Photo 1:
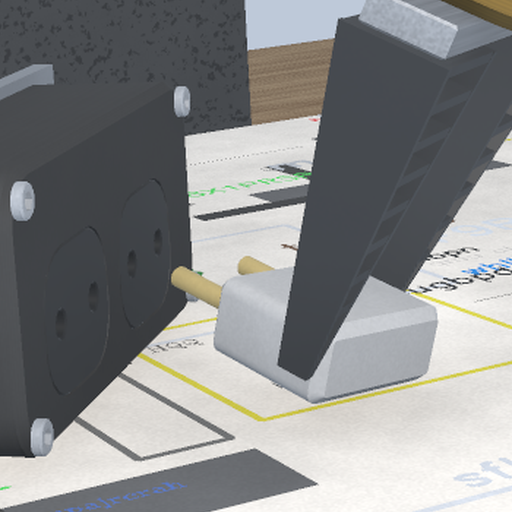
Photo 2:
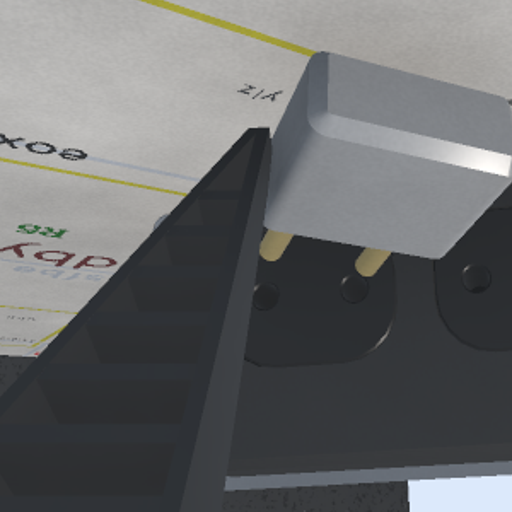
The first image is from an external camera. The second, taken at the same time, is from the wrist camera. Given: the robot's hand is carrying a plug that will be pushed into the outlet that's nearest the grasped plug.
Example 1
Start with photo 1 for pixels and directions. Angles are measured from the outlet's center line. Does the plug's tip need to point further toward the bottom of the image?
Yes
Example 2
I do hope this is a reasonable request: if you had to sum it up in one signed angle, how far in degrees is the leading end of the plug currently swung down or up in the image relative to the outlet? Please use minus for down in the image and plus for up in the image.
+20°
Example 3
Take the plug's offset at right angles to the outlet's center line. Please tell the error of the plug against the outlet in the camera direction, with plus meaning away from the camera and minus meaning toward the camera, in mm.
-4.9 mm
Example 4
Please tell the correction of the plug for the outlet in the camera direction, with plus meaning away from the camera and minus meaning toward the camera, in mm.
+4.9 mm
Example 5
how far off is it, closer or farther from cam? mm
closer, 4.9 mm
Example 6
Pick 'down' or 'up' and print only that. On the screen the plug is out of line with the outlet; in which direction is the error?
down
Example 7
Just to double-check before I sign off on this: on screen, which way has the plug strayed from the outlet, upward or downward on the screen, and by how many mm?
Downward, 3.4 mm
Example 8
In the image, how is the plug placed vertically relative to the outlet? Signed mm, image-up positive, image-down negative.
-3.4 mm
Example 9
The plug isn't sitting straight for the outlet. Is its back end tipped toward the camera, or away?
Toward
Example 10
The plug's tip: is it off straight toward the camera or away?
Away, by 29°.
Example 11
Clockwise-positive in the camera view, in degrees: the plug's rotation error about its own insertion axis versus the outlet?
2°
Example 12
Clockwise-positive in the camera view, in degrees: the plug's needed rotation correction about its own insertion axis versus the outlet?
-2°
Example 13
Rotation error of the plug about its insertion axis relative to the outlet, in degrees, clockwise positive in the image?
+2
